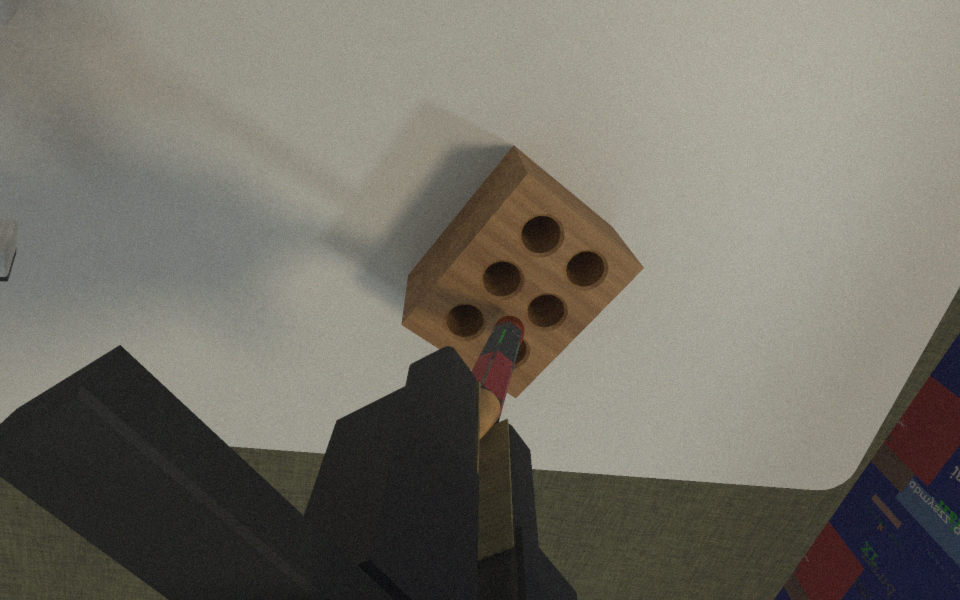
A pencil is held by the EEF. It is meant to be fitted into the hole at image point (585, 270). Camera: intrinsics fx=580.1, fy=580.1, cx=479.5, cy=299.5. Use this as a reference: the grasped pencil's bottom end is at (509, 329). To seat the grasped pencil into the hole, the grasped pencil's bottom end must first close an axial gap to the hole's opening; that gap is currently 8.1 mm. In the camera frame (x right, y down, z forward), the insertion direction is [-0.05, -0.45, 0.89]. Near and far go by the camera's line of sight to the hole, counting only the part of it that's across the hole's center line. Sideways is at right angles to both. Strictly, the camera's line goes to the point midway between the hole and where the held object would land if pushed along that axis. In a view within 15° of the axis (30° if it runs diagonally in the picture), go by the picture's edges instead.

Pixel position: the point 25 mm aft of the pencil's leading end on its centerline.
(503, 346)
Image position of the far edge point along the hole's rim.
(590, 286)
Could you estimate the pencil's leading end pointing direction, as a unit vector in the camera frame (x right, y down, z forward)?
[0.13, -0.16, 0.98]
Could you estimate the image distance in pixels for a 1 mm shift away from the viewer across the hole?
2.5
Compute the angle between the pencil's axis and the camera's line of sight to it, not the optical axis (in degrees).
12.7°
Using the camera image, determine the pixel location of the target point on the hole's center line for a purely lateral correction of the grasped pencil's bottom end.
(591, 280)
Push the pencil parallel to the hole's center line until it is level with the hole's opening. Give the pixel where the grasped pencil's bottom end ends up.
(507, 318)
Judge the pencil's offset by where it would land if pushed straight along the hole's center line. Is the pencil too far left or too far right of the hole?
left
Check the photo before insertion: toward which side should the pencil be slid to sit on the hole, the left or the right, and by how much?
The right, 32.3 mm
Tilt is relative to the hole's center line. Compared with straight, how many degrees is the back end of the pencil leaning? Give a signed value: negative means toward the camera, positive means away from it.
-20.3°
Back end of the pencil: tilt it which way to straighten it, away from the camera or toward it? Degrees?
Away from the camera, 20.3°
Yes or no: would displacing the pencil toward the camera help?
Yes
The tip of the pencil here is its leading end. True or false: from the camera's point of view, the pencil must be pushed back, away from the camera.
False
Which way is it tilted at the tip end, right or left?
right
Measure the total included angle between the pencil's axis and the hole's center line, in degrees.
20.6°
